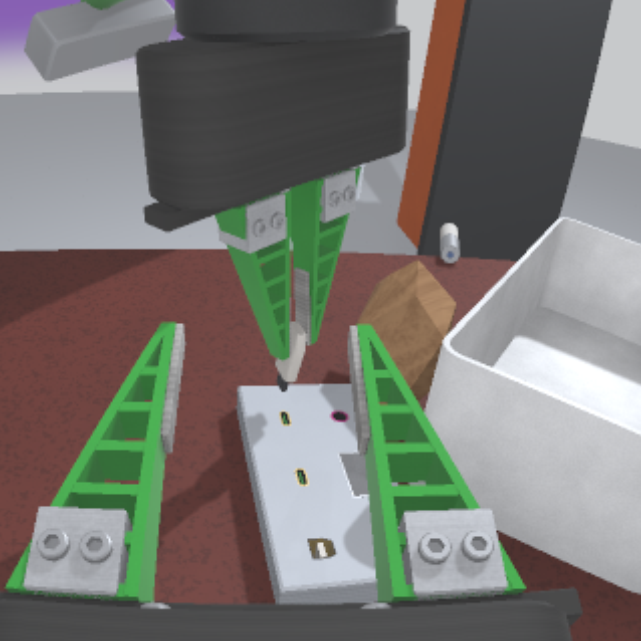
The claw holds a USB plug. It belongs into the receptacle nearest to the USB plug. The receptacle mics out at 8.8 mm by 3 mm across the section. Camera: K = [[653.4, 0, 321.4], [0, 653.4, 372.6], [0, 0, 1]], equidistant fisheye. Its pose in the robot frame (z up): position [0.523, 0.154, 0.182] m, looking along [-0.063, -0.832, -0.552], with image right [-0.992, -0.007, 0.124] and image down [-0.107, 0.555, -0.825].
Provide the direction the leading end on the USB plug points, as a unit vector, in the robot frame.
[0.15, 0.03, -0.99]

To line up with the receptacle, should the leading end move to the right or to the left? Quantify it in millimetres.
Right, 3 mm

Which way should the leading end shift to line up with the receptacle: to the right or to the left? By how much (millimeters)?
Right, 3 mm

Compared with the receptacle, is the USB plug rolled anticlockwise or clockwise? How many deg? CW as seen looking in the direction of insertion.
Unclear from this view: probably between 14.0° clockwise and 25.0° anticlockwise. A closer look or another angle would help.

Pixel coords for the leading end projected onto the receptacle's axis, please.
(287, 398)

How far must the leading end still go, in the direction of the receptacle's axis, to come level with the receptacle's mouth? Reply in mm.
11 mm

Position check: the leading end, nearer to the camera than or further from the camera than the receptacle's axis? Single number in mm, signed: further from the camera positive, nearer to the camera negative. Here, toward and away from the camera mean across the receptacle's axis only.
8

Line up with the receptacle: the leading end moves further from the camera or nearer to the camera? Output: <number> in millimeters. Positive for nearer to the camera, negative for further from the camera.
8

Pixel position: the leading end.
(281, 386)

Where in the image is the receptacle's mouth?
(285, 418)

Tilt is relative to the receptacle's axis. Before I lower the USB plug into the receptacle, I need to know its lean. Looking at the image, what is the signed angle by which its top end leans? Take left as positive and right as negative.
-8.7°

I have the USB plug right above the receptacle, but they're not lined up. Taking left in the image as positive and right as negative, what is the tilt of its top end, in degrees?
-8.7°

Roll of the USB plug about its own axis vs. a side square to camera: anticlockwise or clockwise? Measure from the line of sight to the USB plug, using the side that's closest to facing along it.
Anticlockwise

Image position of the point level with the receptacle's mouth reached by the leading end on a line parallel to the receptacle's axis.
(278, 406)

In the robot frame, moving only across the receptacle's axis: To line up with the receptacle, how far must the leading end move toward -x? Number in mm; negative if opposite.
3

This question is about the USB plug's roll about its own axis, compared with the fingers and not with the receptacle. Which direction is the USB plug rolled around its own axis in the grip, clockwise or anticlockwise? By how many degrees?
Hard to tell from this view: somewhere between 55.0° clockwise and 16.0° clockwise. I'd look again from closer, or from another side.

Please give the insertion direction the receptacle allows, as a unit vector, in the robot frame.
[0.00, 0.00, -1.00]

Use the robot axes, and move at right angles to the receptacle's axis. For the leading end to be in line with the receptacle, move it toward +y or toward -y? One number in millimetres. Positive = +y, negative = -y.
8

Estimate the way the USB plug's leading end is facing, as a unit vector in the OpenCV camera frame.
[-0.27, 0.82, 0.51]
